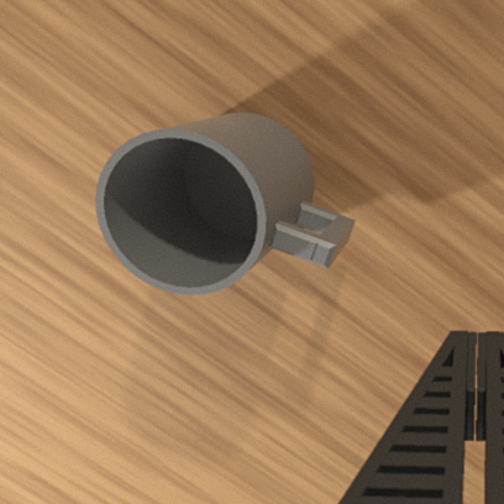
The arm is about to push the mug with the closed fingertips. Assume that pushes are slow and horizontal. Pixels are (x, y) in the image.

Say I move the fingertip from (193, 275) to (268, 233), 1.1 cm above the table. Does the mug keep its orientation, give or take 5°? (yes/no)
no
